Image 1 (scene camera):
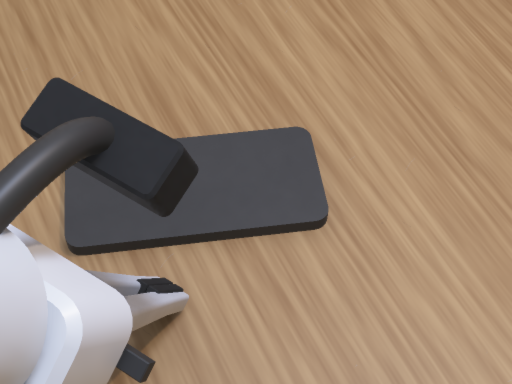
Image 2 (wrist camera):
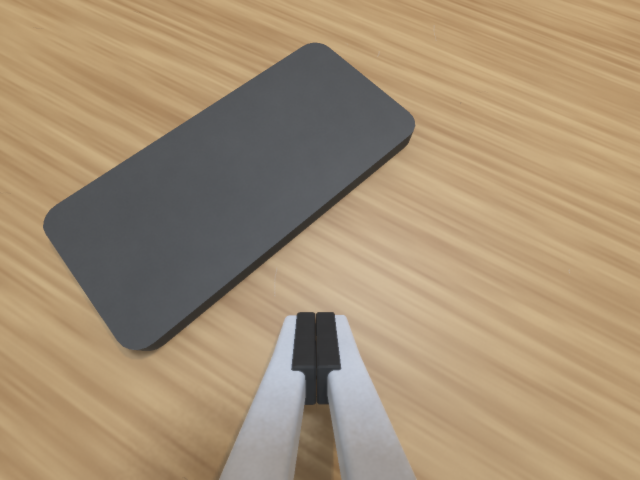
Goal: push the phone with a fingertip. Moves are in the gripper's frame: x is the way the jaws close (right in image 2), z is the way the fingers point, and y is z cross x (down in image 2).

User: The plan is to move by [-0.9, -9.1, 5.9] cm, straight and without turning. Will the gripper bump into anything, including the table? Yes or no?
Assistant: Yes

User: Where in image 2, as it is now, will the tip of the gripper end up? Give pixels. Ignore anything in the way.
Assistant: [293, 83]

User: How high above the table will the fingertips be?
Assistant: 1.1 cm

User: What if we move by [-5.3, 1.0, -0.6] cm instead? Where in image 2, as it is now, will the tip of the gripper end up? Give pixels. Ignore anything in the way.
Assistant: [166, 362]
